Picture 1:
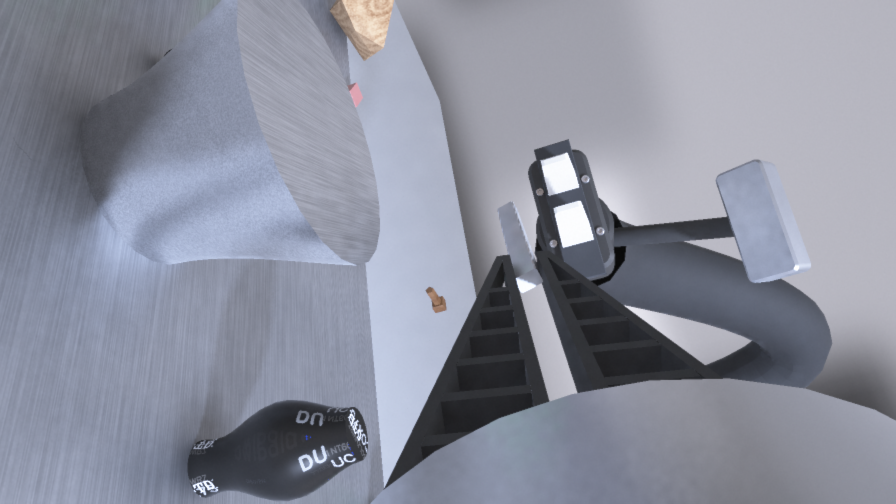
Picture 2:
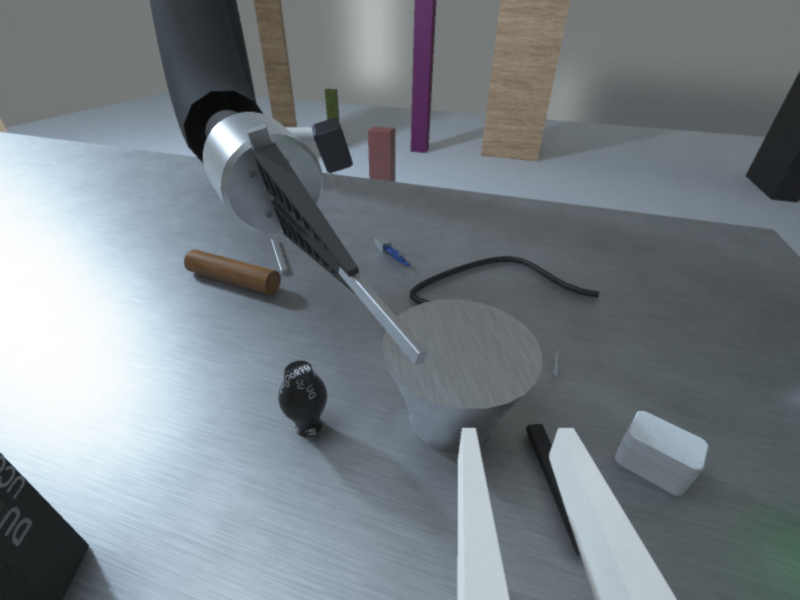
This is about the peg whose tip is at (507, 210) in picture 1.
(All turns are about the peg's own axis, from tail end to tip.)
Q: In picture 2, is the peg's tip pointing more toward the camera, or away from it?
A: Toward
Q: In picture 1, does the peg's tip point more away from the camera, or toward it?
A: Away
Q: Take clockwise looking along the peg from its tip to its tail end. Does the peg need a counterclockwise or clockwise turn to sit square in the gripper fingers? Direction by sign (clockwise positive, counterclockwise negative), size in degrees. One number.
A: -23.3
